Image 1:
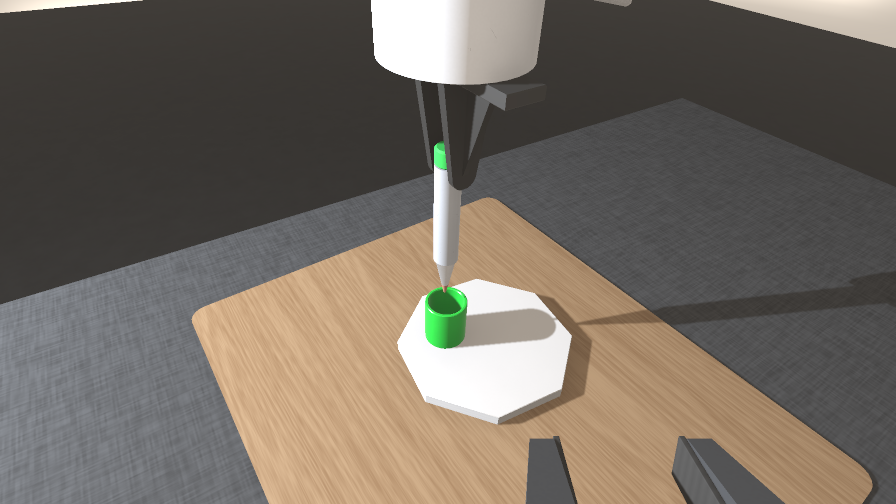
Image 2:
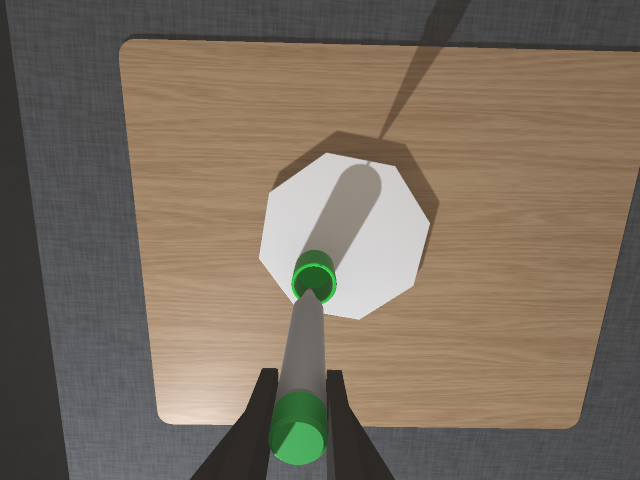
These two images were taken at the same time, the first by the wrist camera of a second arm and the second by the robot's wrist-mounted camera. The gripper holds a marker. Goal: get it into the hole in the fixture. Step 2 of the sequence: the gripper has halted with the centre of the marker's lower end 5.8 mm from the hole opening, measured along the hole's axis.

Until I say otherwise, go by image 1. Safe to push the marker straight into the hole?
Yes. It's lined up and straight, so slide it straight in.
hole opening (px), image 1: (446, 300)
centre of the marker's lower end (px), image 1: (444, 291)
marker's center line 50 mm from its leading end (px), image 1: (446, 221)
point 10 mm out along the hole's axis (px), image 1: (446, 288)
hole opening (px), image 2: (313, 284)
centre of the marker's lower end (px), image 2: (309, 288)
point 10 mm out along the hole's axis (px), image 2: (313, 291)
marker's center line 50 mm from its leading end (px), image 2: (305, 339)
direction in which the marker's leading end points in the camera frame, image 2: [0.00, -0.22, 0.98]
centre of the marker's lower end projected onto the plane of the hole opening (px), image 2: (310, 284)
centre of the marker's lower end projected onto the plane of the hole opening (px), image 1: (444, 298)
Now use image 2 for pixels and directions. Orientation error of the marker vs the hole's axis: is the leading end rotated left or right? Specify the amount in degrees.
right, 0.1°
